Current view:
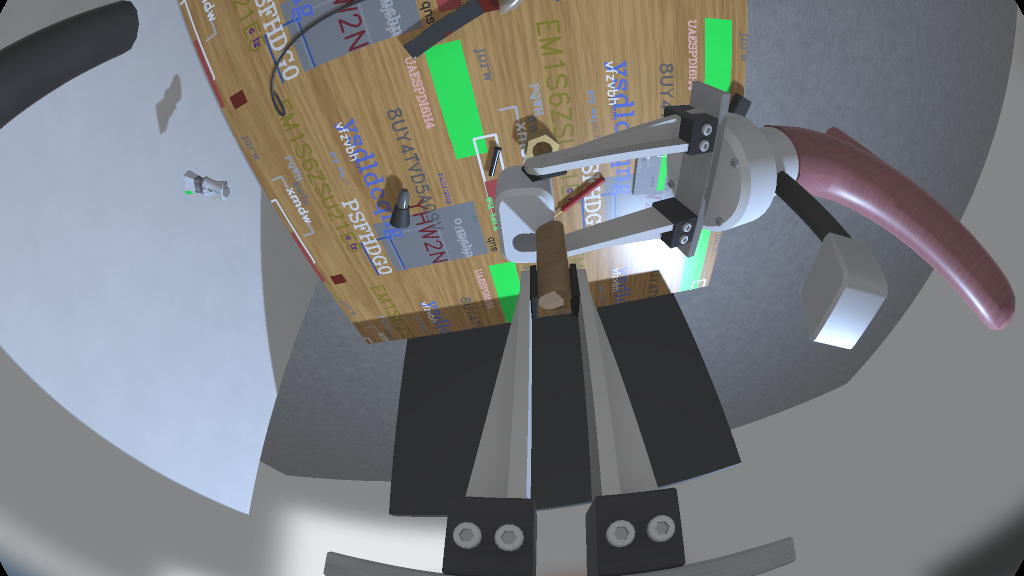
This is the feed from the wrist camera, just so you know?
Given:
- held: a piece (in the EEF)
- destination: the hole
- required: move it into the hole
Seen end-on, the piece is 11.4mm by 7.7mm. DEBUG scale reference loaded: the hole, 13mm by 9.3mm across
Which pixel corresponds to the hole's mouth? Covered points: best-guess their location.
[528, 242]

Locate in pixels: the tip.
[549, 230]

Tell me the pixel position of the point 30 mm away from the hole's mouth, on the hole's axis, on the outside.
[527, 297]

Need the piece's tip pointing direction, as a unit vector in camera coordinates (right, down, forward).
[0.04, -0.71, 0.70]

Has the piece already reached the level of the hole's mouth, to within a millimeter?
Yes

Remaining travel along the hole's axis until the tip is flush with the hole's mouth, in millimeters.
0.2 mm

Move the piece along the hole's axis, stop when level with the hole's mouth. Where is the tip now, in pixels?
[549, 229]

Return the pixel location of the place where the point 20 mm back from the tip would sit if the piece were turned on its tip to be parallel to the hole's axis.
[552, 263]

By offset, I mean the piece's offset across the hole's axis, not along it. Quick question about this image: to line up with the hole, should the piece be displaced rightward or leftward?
It should be displaced leftward.

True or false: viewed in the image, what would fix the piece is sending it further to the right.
False

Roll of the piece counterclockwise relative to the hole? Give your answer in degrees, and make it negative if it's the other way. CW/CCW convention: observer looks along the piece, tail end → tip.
28

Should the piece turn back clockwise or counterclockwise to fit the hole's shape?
clockwise

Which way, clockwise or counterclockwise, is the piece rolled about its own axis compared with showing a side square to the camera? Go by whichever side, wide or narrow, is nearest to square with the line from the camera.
Counterclockwise

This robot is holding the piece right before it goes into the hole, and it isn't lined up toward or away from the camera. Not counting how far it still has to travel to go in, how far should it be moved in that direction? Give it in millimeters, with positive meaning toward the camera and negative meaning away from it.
-6.2 mm

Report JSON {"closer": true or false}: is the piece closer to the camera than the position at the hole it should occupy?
{"closer": true}

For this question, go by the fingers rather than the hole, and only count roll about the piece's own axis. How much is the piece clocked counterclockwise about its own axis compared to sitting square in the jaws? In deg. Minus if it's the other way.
28
